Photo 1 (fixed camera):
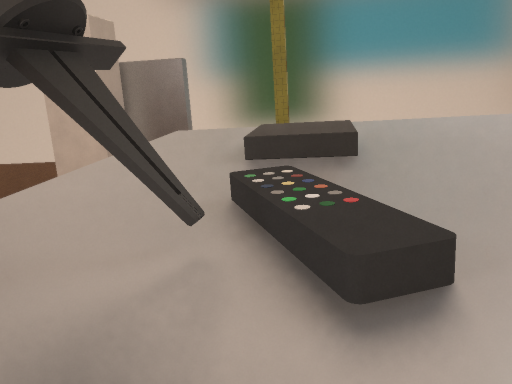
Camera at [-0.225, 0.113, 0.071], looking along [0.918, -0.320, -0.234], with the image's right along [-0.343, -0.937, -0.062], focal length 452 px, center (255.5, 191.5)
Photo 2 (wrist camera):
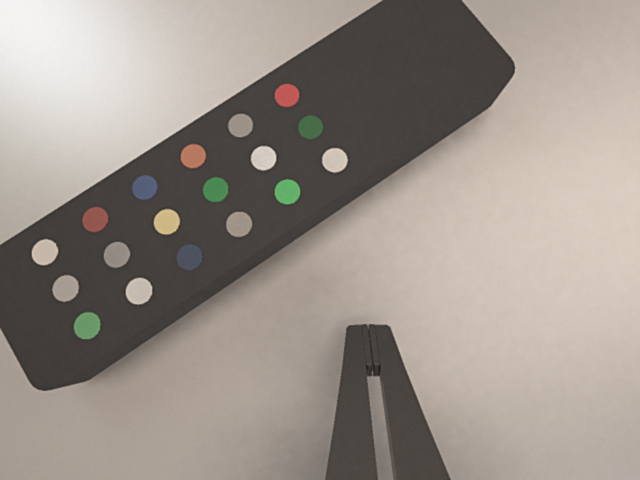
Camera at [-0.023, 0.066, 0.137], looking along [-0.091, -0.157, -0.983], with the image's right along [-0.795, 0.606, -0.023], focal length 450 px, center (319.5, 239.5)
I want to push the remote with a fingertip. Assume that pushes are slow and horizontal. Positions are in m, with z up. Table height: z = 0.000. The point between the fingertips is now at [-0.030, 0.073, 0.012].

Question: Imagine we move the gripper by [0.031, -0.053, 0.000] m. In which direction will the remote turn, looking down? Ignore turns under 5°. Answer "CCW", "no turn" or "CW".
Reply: CW

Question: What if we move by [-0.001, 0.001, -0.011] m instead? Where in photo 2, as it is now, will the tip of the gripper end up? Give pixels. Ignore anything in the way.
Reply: [367, 329]

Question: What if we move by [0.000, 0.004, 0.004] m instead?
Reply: [378, 341]
